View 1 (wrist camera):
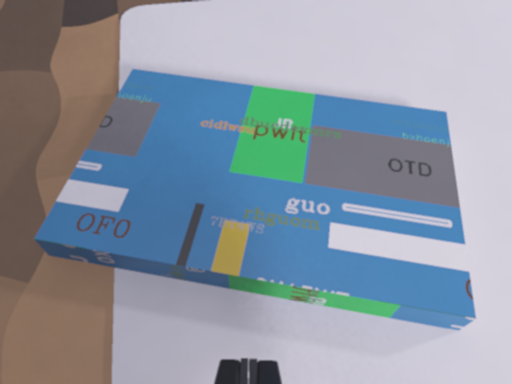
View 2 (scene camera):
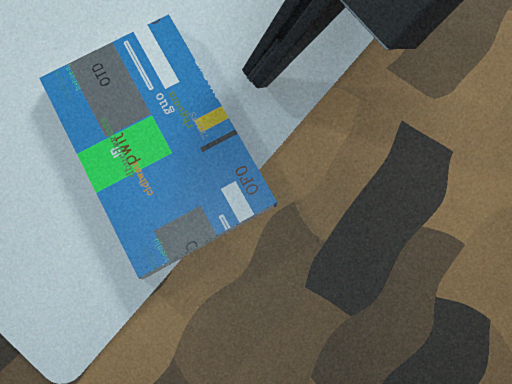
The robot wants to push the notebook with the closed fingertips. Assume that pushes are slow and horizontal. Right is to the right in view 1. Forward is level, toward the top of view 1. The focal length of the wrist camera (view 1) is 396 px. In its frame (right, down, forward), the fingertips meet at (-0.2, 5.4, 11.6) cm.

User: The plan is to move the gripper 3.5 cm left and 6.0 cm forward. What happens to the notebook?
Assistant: It slides, and turns clockwise by about 20° (seen from above).

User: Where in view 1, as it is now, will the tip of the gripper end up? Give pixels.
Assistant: (157, 204)

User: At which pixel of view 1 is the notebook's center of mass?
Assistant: (266, 176)

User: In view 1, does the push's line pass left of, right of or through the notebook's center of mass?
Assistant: Left of it

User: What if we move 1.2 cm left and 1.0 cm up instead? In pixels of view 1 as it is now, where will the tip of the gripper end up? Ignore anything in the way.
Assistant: (205, 368)
